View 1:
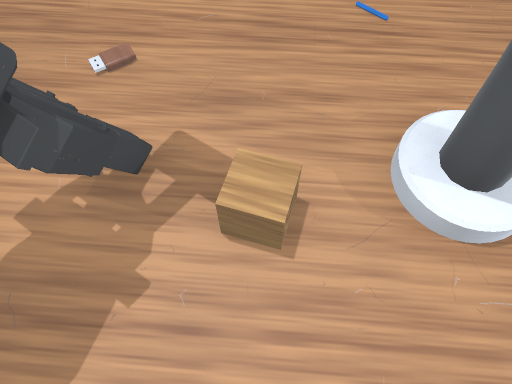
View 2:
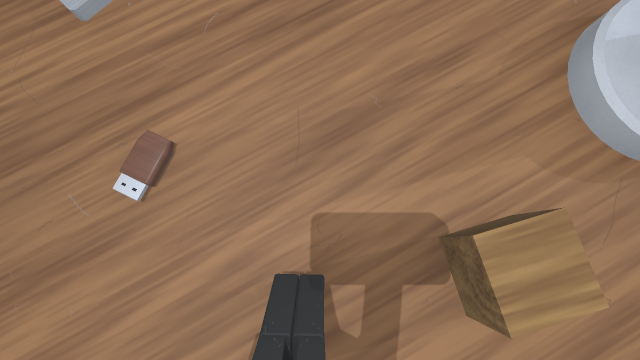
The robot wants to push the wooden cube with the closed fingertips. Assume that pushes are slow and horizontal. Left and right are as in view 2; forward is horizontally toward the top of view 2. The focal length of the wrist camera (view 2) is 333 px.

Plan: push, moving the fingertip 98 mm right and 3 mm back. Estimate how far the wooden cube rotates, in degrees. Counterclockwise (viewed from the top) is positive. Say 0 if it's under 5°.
46
